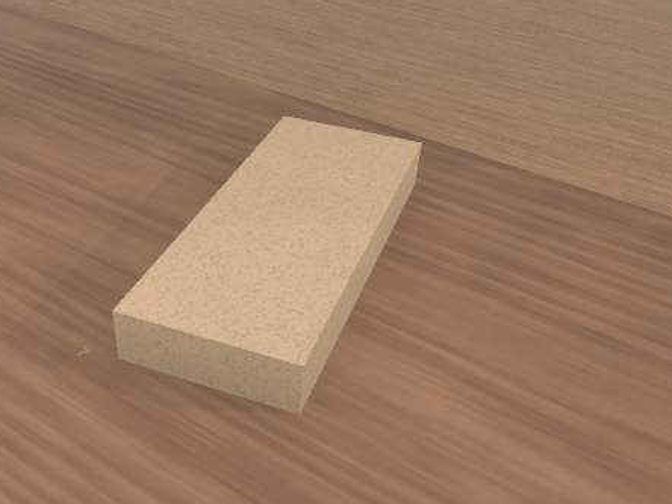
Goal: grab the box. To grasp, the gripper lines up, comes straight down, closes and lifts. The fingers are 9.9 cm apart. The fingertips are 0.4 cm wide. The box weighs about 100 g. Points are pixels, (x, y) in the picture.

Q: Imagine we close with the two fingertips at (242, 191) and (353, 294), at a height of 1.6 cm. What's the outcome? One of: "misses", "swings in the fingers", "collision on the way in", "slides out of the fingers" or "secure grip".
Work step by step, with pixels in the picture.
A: Way in: a finger hits the box at (247, 172).
Answer: collision on the way in
